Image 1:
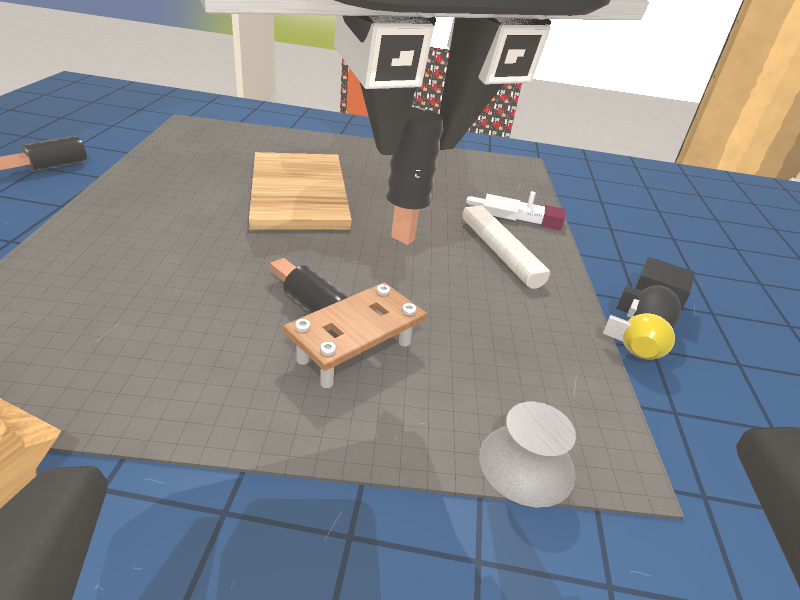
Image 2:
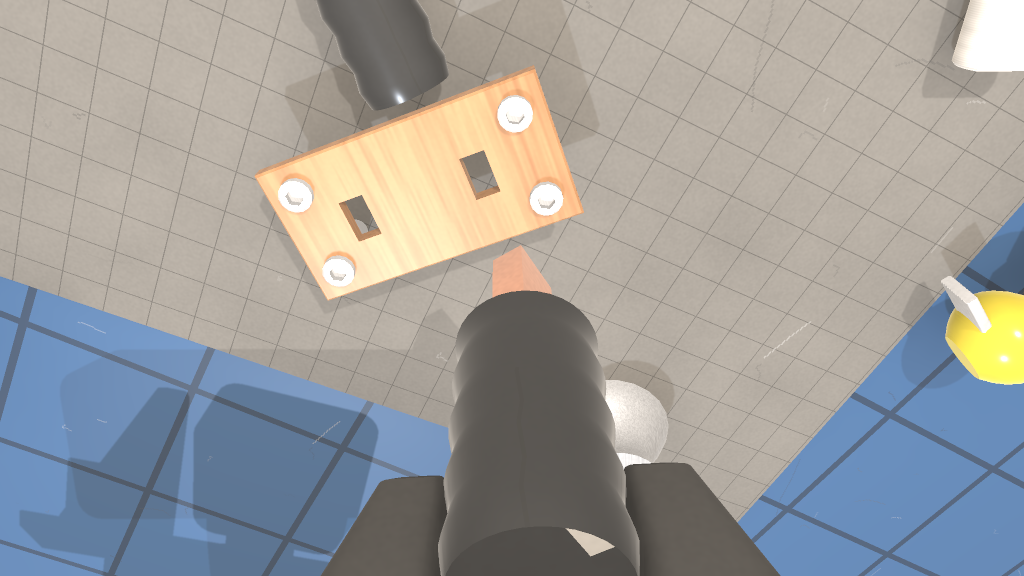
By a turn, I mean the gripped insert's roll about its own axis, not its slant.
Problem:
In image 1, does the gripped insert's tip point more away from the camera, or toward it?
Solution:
Away

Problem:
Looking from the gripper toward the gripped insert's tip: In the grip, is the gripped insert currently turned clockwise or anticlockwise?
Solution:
Anticlockwise

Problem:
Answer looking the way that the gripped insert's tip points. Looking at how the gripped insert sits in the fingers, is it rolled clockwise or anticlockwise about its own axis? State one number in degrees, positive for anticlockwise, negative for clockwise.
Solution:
28

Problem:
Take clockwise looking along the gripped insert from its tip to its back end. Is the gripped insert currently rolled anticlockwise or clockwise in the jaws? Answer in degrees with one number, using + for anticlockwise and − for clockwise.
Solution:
-28
